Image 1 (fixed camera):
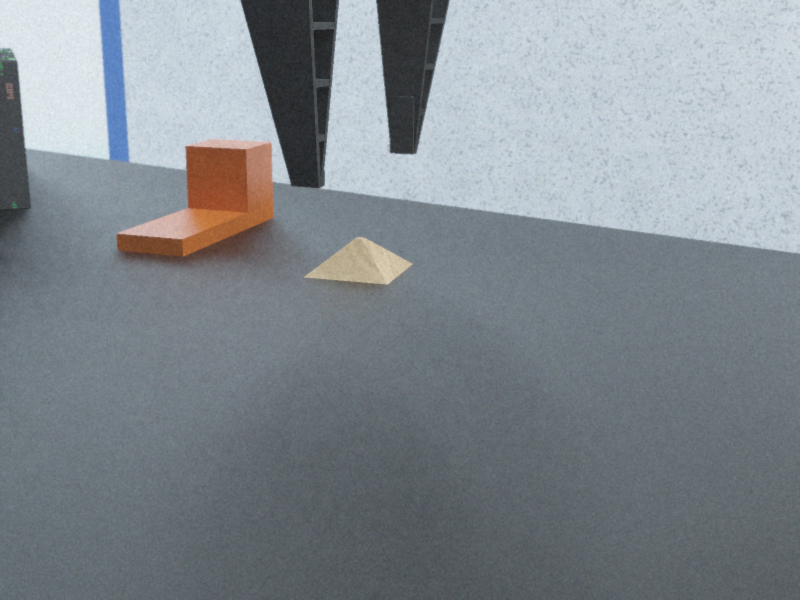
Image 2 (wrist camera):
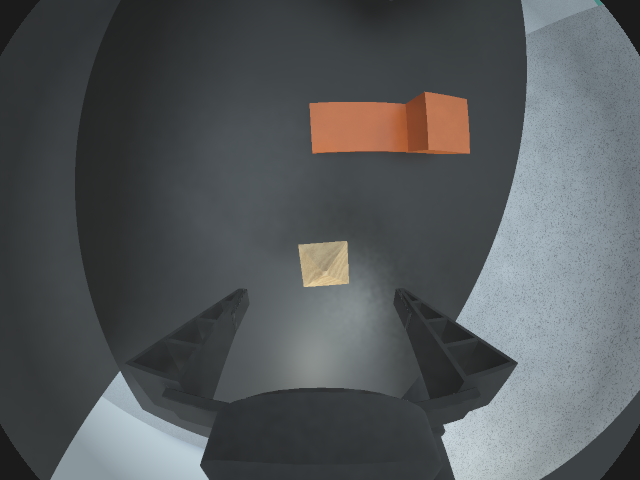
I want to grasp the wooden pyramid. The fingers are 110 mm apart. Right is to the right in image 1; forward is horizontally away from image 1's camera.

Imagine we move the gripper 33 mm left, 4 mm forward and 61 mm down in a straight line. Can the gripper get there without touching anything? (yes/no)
no
